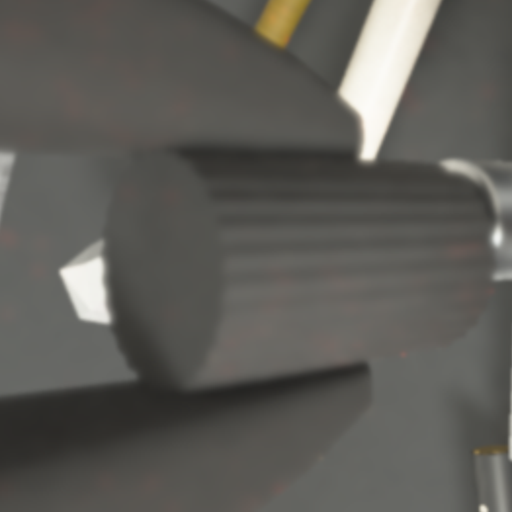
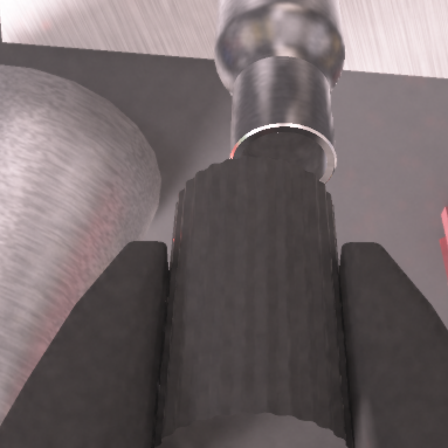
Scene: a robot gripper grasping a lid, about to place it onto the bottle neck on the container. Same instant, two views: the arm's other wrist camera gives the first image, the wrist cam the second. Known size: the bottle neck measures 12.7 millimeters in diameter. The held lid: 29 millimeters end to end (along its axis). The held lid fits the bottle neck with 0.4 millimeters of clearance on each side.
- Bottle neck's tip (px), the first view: (450, 220)
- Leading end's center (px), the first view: (422, 255)
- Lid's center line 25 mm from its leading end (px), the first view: (198, 268)
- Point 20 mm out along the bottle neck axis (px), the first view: (295, 222)
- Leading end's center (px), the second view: (254, 211)
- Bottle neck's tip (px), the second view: (283, 163)
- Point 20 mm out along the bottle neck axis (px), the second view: (288, 311)
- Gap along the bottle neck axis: 5.9 mm
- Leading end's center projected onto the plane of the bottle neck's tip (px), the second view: (254, 173)
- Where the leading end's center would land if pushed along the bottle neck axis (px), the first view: (463, 253)

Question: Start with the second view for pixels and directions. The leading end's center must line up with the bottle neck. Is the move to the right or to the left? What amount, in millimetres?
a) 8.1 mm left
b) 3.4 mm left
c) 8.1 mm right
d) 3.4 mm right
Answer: d

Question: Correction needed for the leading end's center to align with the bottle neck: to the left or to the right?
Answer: Right

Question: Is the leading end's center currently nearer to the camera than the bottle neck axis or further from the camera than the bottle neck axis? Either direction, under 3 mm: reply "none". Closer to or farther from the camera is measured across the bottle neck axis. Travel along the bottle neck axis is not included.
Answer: none
